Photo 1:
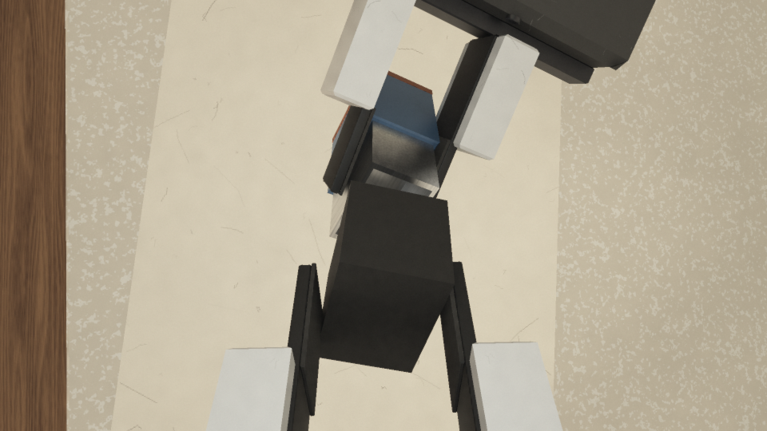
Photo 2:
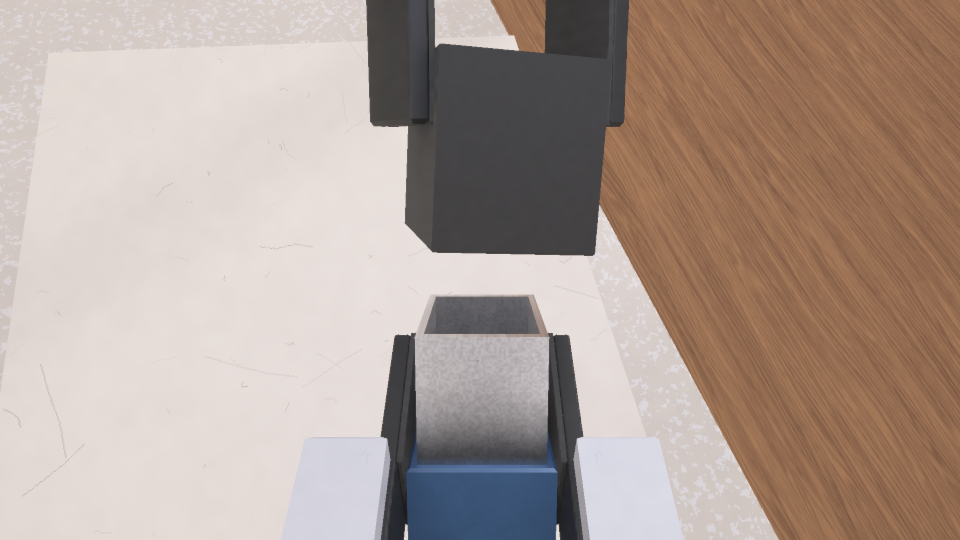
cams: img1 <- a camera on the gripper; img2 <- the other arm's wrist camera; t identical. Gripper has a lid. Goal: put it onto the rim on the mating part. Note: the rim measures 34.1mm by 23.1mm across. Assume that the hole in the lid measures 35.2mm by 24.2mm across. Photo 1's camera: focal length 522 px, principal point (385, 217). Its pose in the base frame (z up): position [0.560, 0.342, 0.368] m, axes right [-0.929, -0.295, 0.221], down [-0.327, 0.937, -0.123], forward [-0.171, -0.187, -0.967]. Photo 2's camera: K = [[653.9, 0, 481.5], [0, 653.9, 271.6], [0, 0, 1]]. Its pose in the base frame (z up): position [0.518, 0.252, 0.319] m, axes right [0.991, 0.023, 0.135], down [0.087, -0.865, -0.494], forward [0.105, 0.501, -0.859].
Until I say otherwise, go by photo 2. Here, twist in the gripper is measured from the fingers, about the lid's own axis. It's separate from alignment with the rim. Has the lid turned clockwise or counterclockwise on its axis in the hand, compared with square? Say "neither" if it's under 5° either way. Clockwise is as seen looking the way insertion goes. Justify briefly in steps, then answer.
Across its leading end, its midline runs from (415, 236) to (556, 240)
Square in the fingers, that would run from (420, 239) to (549, 237)
So it's rolled about 14° clockwise
Final answer: clockwise

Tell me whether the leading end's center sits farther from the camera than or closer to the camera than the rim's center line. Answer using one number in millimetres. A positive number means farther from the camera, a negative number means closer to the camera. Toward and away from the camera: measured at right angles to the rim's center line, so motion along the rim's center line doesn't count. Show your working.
Photo 2: leading end at (488, 238), rim at (481, 313)
Photo 1: leading end at (383, 238), rim at (382, 213)
Let g be the gap along the axis, d the offset away from photo 2's camera, and s the offset to the right in photo 2
s ≈ 1.1 mm
In photo 2 it looks 14.0 mm out along the axis: 0.97 g + 0.24 d = 14.0
In photo 1 it looks 7.6 mm out along the axis: 0.66 g + 0.67 d - 0.34 s = 7.6
Solving: g = 15.2 mm, d = -3.1 mm
Final answer: -3.1

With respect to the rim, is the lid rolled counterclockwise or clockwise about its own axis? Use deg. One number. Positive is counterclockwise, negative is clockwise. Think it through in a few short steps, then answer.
Across its leading end, its midline runs from (415, 236) to (556, 240)
Matched to the rim, that would run from (415, 234) to (560, 242)
So it's rolled about 13° counterclockwise
Final answer: 13

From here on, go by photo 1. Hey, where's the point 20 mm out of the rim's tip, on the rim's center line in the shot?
(382, 258)

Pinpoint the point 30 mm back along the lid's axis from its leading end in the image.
(379, 319)

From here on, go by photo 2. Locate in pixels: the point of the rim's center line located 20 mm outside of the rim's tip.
(481, 211)

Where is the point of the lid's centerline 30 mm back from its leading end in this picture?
(497, 73)

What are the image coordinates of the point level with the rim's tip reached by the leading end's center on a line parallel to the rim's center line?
(487, 317)

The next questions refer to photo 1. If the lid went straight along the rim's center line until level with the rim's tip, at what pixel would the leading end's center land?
(383, 205)
